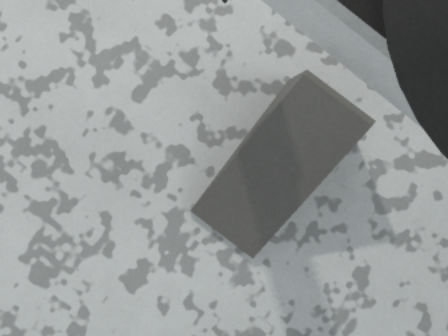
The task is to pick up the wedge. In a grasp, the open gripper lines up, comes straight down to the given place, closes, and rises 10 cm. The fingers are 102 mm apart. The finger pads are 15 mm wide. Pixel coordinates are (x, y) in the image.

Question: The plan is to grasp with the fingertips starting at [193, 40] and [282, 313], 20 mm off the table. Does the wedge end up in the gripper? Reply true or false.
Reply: false
